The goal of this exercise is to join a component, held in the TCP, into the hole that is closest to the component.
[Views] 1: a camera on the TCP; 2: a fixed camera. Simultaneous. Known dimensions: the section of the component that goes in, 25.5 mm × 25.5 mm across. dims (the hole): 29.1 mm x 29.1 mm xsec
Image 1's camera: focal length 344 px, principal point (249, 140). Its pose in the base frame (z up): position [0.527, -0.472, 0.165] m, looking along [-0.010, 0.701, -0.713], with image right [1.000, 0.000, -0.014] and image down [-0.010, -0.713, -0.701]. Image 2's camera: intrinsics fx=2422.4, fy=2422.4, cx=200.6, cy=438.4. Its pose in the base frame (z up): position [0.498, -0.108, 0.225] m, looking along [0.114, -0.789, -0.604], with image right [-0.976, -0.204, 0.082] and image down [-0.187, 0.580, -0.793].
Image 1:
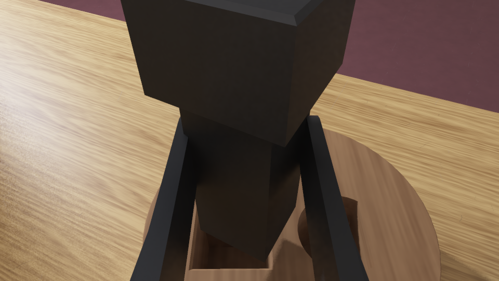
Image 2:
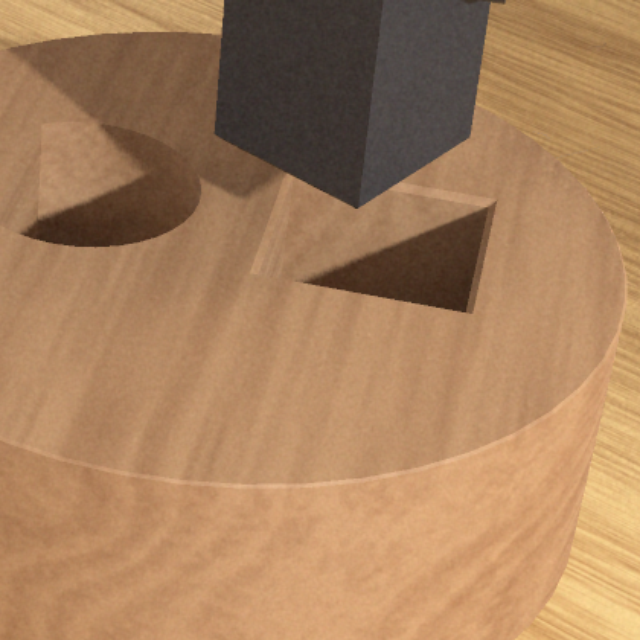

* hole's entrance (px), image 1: (232, 232)
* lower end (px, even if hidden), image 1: (249, 219)
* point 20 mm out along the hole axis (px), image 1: (229, 203)
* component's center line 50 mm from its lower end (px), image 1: (249, 113)
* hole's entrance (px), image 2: (377, 235)
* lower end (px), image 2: (342, 142)
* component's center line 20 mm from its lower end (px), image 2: (356, 16)
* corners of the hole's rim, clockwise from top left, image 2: (294, 167), (489, 201), (466, 308), (258, 270)
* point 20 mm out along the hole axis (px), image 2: (395, 112)
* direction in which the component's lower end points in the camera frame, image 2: [-0.06, 0.77, 0.63]
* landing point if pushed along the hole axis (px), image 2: (331, 218)
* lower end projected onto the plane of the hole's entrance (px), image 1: (249, 236)
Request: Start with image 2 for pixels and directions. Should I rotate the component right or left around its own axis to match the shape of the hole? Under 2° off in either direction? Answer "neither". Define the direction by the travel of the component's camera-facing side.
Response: right
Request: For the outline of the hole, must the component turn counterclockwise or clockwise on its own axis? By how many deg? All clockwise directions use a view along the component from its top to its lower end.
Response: counterclockwise, 29.0°
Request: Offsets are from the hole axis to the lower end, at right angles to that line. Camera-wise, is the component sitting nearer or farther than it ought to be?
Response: farther
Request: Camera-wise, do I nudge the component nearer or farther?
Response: nearer
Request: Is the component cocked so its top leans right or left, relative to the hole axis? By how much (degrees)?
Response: left, 1.0°
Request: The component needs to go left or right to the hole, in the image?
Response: Right
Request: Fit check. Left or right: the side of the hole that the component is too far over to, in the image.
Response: Left
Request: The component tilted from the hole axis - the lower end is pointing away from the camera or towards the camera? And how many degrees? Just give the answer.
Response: away, 2.2°
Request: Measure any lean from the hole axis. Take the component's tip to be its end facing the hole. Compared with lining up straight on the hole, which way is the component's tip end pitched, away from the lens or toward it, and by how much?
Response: Away from the lens, 2.2°
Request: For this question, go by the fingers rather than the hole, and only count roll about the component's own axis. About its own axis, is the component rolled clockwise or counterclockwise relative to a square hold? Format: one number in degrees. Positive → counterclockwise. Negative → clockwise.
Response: -29.0
